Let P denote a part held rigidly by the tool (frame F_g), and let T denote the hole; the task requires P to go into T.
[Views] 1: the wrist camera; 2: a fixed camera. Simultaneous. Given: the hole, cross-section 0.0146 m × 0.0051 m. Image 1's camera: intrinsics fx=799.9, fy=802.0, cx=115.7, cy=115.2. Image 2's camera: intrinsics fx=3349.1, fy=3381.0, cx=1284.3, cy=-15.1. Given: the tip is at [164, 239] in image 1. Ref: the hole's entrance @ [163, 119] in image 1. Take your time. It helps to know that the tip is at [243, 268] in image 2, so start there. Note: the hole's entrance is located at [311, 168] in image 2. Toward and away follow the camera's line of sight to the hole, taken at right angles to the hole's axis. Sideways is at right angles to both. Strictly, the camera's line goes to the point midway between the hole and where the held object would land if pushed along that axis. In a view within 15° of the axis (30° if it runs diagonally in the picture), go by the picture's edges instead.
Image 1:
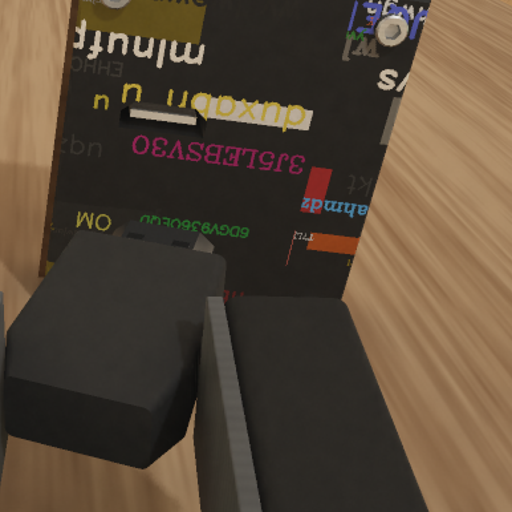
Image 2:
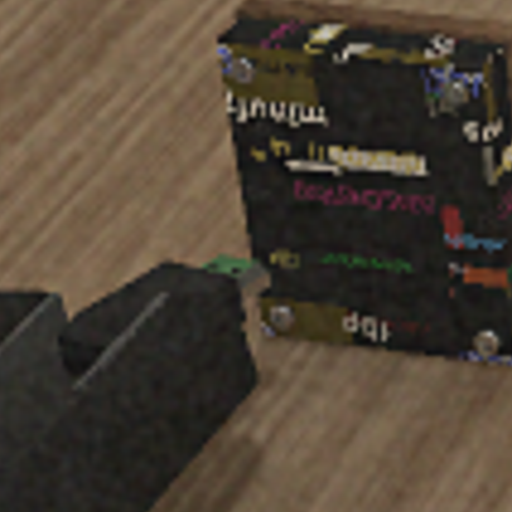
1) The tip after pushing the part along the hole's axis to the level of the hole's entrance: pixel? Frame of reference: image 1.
[155, 152]
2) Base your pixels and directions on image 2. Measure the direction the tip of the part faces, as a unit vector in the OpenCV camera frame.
[0.50, -0.38, 0.78]
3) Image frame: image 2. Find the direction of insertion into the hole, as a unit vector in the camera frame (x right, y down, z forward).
[0.23, -0.42, 0.88]
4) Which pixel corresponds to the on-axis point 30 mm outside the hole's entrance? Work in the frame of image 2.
[233, 244]
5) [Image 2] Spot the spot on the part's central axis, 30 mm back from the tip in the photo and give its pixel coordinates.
[120, 342]
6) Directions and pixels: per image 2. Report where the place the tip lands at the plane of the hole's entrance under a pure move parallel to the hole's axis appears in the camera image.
[313, 197]
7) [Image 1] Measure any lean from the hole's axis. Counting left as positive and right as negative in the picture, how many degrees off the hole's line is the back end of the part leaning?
16.3°
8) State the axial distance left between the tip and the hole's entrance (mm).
27.6 mm
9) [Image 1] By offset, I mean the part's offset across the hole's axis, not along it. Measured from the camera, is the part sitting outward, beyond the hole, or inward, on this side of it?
Outward
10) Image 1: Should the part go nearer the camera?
Yes
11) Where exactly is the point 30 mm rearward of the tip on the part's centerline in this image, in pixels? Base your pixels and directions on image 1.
[98, 376]
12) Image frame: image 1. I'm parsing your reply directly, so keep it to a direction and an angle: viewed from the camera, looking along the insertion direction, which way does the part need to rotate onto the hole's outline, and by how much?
clockwise 6.4°
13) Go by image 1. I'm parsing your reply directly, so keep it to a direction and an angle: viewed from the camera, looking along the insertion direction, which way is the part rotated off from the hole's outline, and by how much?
counterclockwise 6.4°
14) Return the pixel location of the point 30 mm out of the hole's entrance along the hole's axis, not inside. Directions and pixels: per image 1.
[176, 208]
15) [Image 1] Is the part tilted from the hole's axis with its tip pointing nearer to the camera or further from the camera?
Further
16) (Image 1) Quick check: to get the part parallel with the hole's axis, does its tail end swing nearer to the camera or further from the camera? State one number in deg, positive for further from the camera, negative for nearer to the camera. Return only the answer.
4.5
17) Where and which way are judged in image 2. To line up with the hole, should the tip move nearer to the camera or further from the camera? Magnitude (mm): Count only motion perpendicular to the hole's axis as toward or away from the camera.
Nearer, 4.8 mm
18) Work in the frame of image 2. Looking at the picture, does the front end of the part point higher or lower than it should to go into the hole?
lower
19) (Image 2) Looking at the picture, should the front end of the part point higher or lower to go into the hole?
higher
